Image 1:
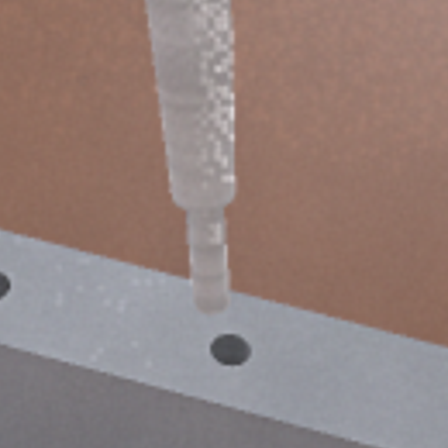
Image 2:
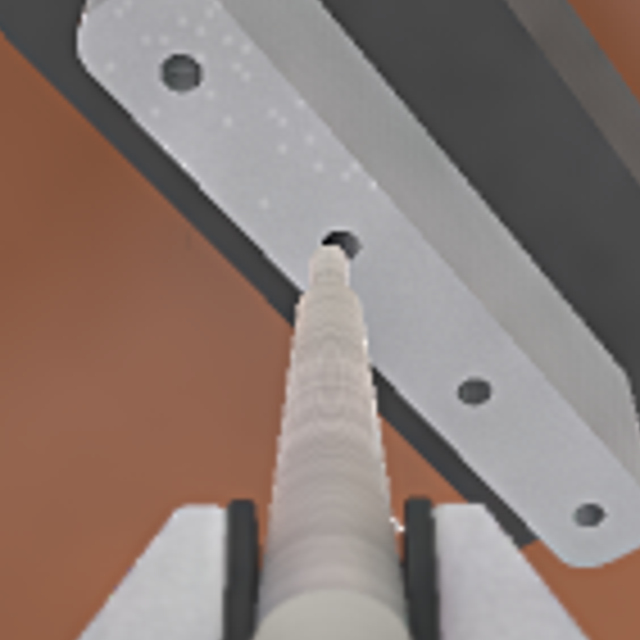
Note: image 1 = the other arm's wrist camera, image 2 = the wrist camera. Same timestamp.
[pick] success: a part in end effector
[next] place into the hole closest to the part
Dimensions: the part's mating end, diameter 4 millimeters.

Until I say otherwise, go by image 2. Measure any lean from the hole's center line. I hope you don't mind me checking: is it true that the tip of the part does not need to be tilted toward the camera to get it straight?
No
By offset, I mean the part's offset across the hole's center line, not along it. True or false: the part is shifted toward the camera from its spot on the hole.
True
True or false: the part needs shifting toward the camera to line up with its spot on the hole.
False
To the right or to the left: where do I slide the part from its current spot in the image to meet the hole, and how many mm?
To the right, 1.3 mm
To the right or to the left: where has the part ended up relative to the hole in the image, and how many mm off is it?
To the left, 1.3 mm
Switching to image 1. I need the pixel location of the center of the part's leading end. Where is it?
(212, 303)
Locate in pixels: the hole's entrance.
(230, 350)
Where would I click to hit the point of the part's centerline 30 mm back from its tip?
(193, 63)
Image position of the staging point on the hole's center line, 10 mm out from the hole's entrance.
(240, 291)
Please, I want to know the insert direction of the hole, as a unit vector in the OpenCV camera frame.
[-0.05, 0.62, 0.78]
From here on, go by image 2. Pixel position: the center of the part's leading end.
(329, 260)
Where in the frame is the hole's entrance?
(340, 246)
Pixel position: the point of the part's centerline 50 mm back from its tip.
(330, 485)
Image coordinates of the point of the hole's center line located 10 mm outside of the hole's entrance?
(341, 298)
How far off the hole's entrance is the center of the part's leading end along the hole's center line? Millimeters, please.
6.3 mm
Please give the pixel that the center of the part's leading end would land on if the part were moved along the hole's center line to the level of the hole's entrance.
(329, 228)
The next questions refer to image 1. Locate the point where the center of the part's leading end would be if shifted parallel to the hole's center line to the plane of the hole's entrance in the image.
(206, 340)
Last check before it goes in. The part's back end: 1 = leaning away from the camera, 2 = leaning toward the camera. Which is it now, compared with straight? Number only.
1
